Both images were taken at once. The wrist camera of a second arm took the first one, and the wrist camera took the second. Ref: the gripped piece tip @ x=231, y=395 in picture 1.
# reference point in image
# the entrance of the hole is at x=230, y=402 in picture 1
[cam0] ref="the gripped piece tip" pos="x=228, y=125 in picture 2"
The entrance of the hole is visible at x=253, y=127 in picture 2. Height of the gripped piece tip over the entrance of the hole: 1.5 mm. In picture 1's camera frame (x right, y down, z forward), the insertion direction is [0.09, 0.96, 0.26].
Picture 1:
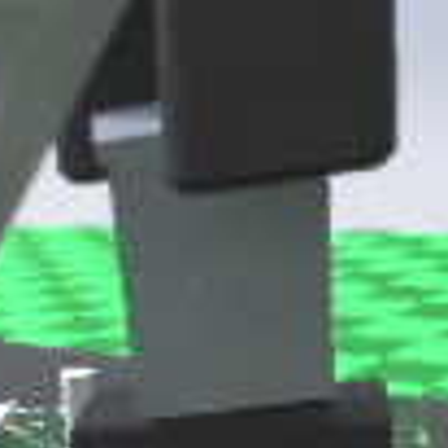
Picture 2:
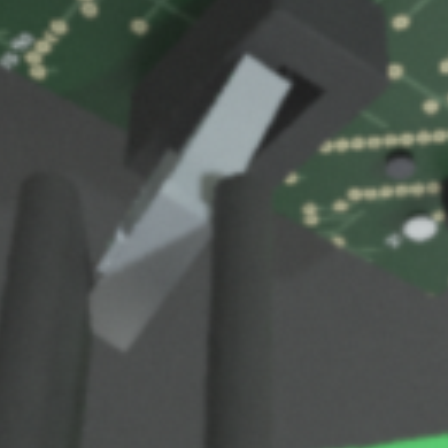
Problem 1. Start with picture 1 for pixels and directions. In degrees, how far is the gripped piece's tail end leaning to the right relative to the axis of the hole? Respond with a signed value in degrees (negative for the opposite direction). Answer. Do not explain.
-2

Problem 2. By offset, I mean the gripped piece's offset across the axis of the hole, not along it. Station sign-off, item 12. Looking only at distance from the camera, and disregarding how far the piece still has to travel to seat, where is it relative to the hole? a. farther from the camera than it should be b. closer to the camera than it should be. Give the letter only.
b

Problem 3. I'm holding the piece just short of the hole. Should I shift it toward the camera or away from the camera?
I should shift it away from the camera.

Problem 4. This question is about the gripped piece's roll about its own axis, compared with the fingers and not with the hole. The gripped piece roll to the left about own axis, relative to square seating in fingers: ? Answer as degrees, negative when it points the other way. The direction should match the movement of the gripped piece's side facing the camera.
31

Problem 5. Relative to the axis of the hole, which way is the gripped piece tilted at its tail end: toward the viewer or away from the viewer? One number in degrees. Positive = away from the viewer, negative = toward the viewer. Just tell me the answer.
-20

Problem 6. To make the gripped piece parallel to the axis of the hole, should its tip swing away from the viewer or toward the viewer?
toward

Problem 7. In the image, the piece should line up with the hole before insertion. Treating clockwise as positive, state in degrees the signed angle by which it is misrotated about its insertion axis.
-9°
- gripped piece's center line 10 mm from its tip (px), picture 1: x=225, y=301
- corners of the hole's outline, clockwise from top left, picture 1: x=137, y=397, x=330, y=391, x=330, y=407, x=130, y=413
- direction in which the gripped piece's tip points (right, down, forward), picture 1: [0.18, 0.81, 0.56]
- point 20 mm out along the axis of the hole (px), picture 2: x=251, y=264
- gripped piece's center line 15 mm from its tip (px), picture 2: x=185, y=199
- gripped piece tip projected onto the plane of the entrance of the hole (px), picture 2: x=228, y=116
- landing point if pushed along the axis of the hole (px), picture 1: x=232, y=410

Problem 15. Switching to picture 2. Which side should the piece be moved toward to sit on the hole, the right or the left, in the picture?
right

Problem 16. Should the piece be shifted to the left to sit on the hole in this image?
No
